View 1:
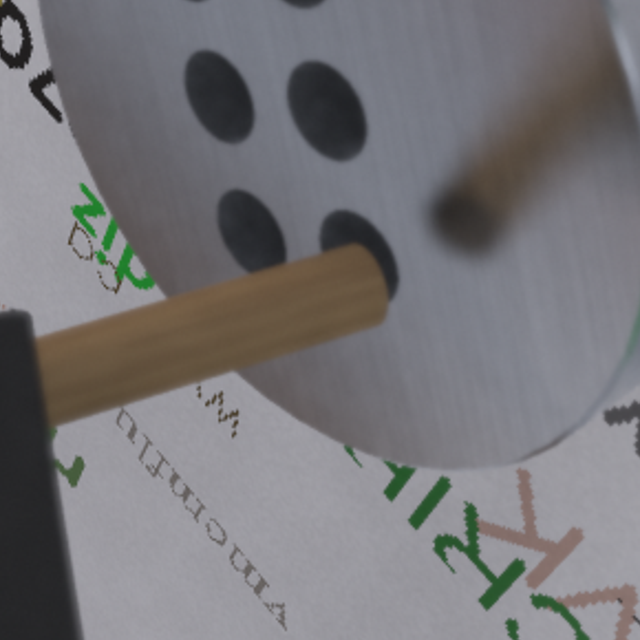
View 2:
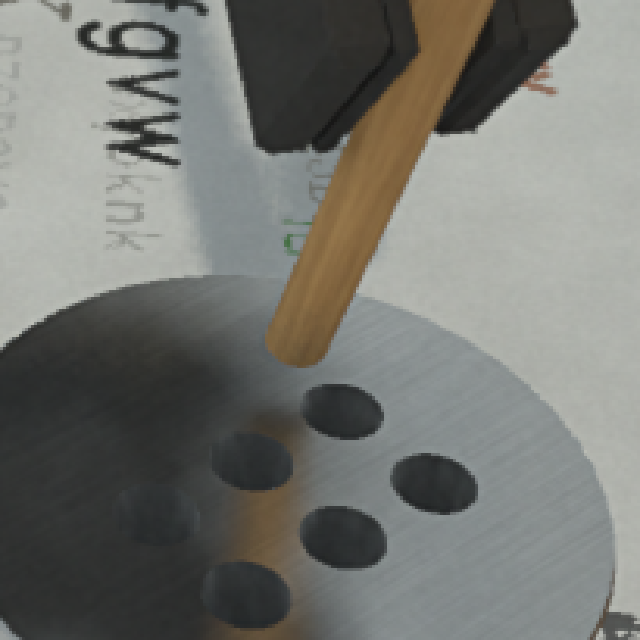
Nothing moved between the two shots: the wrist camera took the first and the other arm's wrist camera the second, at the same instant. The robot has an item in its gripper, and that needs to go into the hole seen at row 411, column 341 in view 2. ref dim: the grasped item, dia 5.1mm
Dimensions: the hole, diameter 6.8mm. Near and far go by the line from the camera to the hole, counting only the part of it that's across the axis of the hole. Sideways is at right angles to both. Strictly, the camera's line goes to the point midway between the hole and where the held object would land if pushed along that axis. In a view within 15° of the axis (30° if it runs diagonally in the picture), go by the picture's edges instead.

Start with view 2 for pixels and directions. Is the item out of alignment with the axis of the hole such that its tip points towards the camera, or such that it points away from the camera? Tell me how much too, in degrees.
away, 13°
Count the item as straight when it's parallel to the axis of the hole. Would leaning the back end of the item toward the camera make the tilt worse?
Yes
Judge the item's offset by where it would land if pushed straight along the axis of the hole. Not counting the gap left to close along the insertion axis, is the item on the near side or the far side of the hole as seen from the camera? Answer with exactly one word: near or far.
far
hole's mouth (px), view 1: (358, 258)
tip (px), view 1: (364, 285)
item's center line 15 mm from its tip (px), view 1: (140, 353)
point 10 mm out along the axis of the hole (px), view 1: (245, 324)
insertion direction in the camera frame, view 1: [0.78, -0.37, 0.50]
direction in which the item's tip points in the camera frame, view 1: [0.92, -0.24, 0.31]
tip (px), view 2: (296, 341)
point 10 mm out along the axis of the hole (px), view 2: (364, 318)
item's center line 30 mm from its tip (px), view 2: (405, 99)
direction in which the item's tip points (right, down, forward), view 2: [-0.06, 0.50, 0.86]
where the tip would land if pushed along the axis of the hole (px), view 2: (287, 382)
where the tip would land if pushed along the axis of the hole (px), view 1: (414, 254)
